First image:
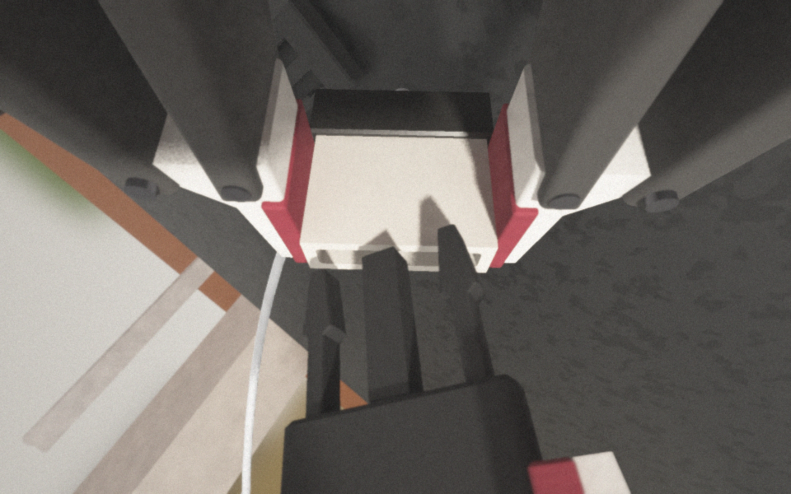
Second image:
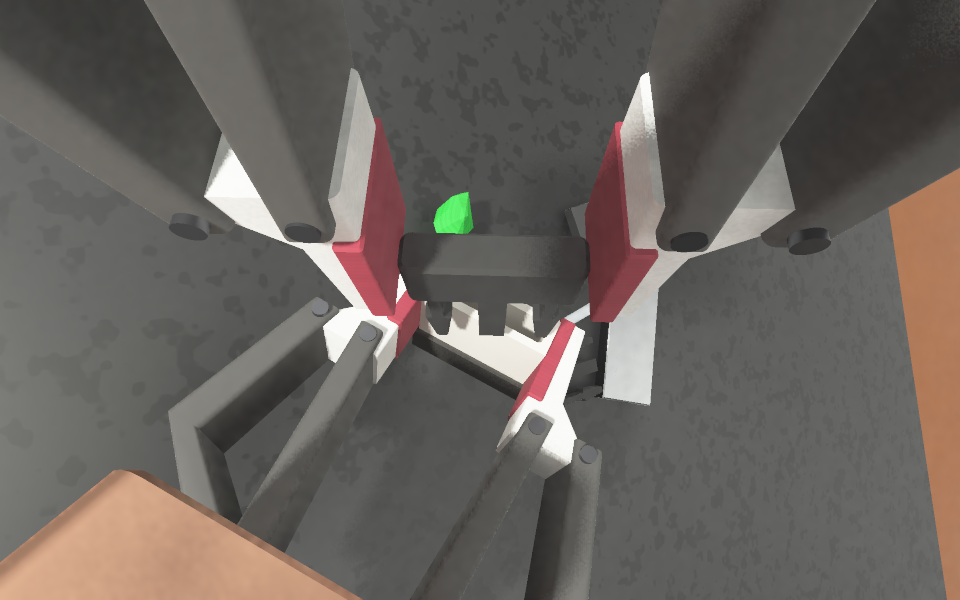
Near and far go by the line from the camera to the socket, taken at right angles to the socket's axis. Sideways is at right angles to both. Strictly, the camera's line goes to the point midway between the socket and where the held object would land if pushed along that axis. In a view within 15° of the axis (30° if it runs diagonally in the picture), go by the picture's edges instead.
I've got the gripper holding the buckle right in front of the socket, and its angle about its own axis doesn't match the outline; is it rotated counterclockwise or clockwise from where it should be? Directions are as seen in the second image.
It's rotated 25° counterclockwise from where it should be.
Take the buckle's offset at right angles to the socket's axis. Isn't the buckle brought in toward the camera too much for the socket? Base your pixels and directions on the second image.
Yes
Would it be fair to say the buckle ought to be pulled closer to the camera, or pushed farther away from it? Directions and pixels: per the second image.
pushed
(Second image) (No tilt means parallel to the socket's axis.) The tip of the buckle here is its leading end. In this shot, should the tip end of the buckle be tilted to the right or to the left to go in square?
It should be tilted to the left.
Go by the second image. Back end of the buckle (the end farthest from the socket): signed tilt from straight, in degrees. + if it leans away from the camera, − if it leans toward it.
-7°
